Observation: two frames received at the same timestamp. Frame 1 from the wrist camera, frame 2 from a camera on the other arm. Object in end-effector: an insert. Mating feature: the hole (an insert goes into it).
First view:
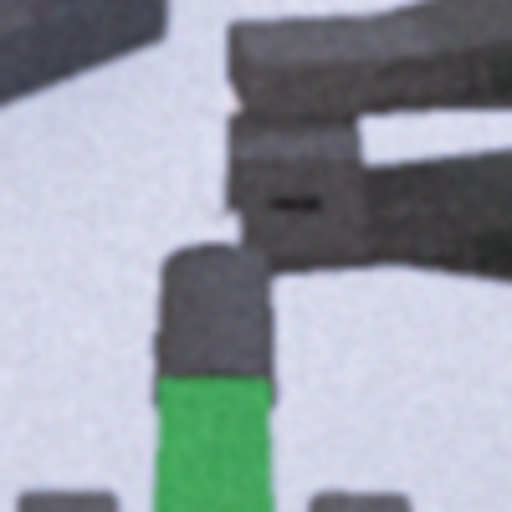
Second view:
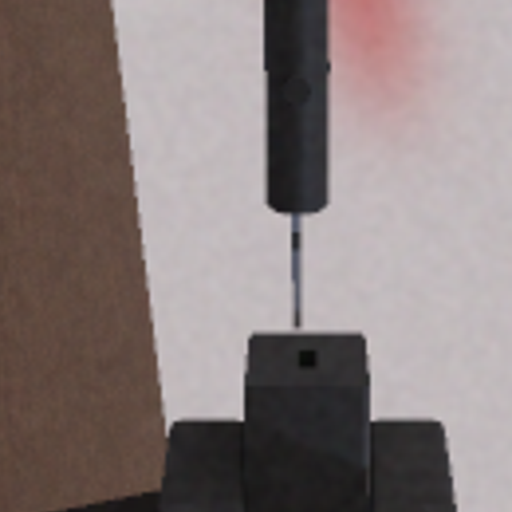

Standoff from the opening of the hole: 0.7 mm
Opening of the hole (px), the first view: (295, 206)
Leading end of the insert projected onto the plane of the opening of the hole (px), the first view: (216, 213)
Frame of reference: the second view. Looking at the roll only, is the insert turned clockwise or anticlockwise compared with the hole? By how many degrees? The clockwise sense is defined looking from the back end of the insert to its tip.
Hard to tell from this view: somewhere between 16° clockwise and 12° anticlockwise. A closer look or another angle would help.
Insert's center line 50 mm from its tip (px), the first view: (213, 507)
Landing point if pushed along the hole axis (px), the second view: (297, 329)
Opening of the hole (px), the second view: (307, 358)
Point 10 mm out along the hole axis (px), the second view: (307, 242)
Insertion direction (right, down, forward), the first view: [-0.01, -0.45, 0.89]
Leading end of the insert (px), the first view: (216, 216)
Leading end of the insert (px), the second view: (297, 321)
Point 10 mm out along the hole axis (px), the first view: (299, 252)
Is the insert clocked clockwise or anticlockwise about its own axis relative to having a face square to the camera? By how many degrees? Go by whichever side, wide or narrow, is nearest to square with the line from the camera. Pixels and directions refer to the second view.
Unclear from this view: somewhere between 33° clockwise and 6° anticlockwise. I'd look again from closer, or from another side.
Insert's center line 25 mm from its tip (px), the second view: (296, 37)
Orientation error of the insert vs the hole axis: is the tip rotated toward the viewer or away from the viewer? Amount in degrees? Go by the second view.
0°
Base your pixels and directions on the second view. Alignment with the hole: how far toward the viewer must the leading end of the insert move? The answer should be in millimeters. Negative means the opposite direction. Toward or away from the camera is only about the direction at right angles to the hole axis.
+7.6
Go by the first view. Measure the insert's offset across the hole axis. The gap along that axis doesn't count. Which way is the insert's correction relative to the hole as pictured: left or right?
Right
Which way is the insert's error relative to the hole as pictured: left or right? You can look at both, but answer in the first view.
Left
